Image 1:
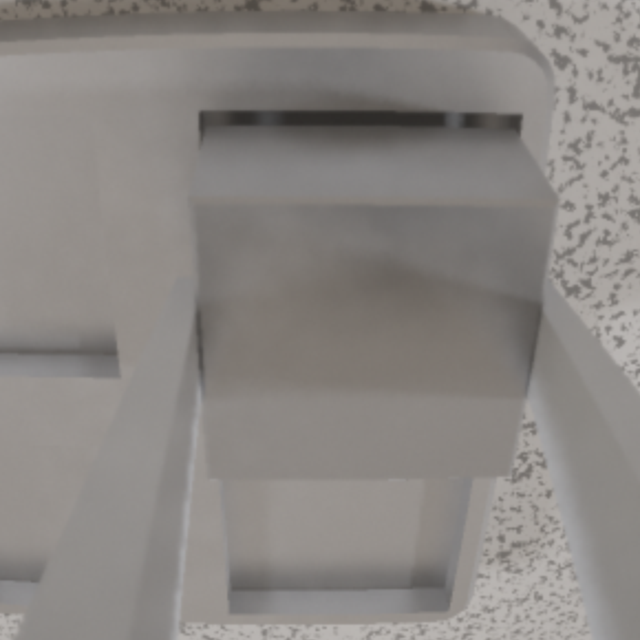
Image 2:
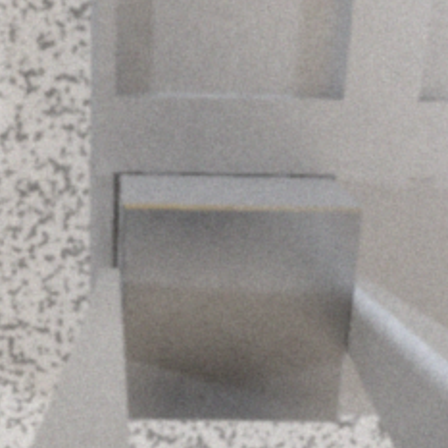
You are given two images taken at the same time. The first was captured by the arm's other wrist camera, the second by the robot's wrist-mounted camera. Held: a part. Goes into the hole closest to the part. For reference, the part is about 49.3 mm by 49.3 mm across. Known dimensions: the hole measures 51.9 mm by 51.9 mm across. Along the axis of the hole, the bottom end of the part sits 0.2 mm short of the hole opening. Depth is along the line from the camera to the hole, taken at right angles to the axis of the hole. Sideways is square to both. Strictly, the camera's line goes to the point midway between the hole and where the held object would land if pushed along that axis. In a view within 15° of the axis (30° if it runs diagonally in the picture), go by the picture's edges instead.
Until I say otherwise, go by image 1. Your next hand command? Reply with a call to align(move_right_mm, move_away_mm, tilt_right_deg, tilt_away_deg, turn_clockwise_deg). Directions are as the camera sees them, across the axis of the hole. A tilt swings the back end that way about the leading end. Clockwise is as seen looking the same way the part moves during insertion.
align(0.2, -0.9, 0, 0, 0)

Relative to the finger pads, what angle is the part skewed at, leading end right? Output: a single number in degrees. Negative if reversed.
0
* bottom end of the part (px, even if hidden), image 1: (357, 260)
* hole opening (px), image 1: (357, 255)
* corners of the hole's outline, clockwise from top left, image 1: (198, 110), (523, 113), (489, 377), (212, 379)
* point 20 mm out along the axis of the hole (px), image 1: (366, 318)
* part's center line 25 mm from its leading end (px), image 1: (368, 342)
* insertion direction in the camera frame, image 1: [0.00, -0.50, 0.86]
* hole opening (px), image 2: (218, 278)
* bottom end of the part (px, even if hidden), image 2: (219, 275)
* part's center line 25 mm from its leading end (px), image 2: (233, 313)
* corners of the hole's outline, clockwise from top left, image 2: (113, 171), (335, 175), (314, 376), (110, 374)
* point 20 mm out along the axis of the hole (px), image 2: (229, 308)
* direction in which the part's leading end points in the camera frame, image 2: [-0.01, -0.34, 0.94]
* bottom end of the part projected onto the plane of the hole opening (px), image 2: (219, 275)
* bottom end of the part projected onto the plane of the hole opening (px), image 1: (357, 260)
